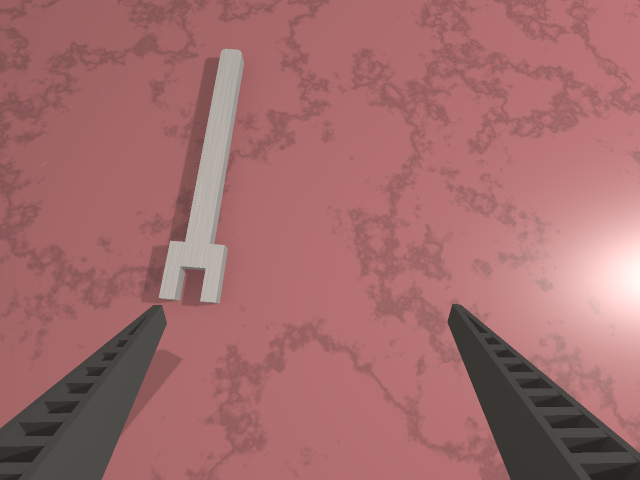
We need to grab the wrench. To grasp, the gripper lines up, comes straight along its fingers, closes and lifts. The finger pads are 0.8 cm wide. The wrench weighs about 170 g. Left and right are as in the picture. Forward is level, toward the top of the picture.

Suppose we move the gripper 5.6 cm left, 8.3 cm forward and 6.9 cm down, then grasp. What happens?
It's held firmly, and lifts cleanly.

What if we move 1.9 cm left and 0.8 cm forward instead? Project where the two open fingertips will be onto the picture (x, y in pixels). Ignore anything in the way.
[108, 289] and [391, 288]

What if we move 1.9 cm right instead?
[222, 314] and [504, 313]
